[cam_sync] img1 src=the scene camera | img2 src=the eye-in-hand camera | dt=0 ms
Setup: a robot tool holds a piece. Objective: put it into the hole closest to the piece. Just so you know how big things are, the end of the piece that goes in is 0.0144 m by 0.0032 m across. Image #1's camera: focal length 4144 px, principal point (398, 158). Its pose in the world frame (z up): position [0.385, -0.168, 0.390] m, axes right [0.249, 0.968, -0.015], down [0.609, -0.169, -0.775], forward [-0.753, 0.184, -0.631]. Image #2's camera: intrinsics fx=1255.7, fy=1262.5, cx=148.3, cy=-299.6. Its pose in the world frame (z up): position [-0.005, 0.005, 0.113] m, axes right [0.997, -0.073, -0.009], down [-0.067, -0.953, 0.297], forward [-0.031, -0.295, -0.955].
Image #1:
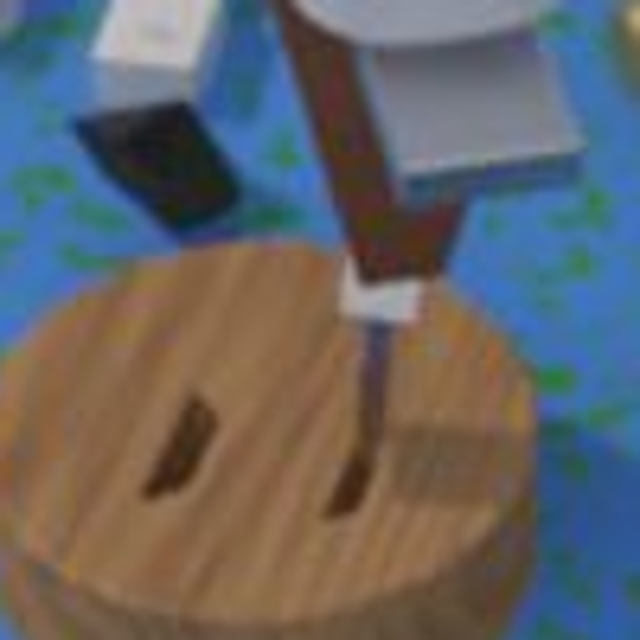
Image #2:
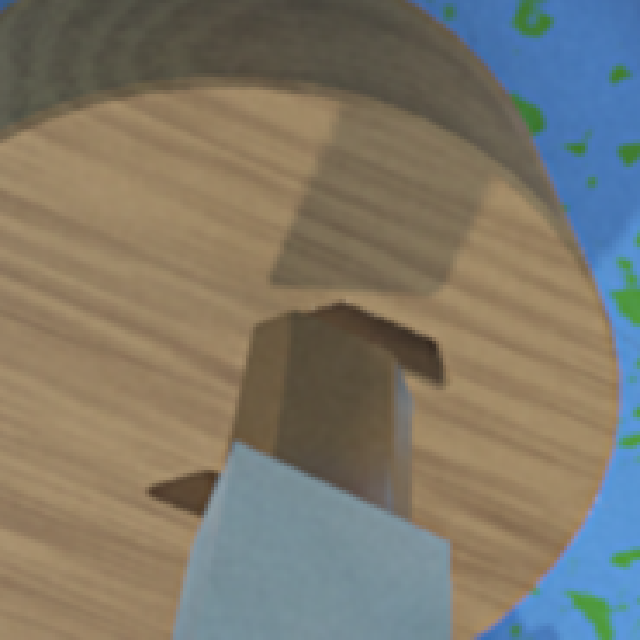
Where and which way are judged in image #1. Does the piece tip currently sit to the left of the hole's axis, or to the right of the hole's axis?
right
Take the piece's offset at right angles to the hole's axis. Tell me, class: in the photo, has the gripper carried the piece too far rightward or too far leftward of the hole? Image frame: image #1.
It has carried it too far rightward.
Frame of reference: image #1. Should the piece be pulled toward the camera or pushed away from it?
pulled
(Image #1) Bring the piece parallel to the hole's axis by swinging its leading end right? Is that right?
yes
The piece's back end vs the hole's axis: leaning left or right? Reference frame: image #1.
right
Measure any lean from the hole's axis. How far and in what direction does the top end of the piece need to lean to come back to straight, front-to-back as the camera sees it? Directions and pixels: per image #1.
13° toward the camera
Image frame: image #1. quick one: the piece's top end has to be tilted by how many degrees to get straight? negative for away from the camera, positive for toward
+13°
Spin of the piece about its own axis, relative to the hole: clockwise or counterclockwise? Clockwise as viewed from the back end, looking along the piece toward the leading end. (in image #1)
counterclockwise
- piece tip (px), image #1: (371, 433)
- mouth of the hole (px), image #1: (354, 480)
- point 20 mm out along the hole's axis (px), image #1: (350, 364)
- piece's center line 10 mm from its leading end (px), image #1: (377, 365)
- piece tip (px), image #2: (337, 345)
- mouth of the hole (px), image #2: (379, 340)
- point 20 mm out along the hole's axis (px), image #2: (424, 553)
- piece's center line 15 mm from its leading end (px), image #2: (324, 477)
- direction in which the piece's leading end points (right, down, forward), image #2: [0.21, -0.15, 0.97]
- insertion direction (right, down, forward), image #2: [0.01, -0.30, 0.95]
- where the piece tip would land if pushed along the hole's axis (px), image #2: (332, 311)
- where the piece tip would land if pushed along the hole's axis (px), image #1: (371, 454)
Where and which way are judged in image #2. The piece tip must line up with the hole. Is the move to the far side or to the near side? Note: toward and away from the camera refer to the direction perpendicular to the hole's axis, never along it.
far side
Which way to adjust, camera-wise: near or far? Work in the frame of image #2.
Far.
